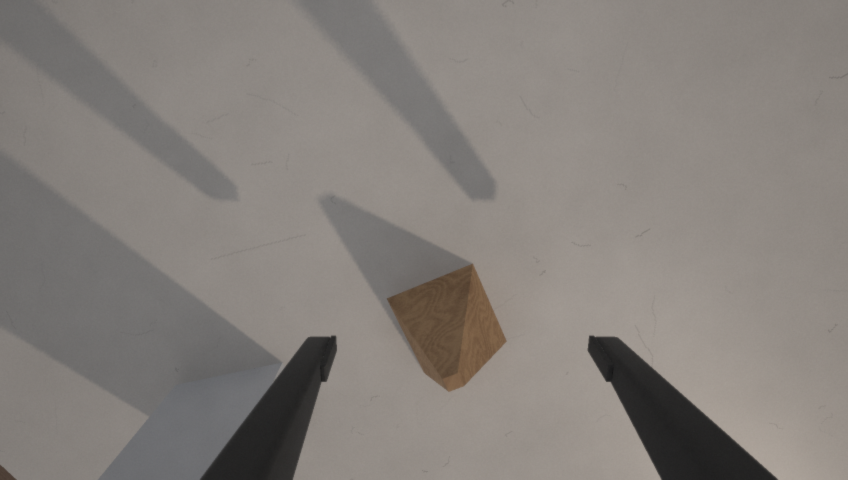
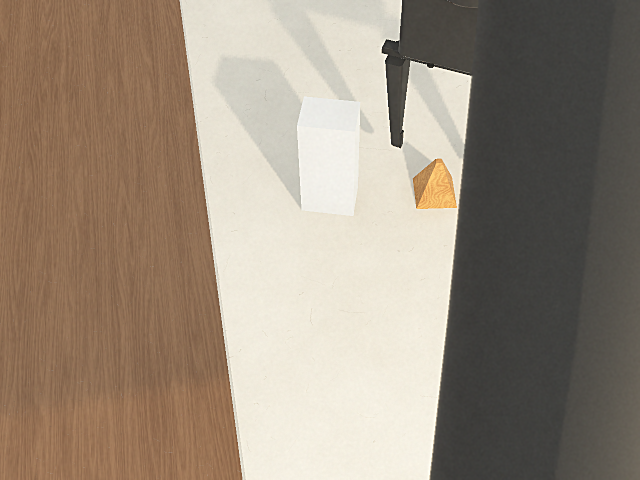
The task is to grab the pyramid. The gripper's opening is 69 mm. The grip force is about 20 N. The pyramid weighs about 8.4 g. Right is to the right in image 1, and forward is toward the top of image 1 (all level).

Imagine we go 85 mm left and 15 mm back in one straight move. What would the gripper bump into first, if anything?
The pyramid
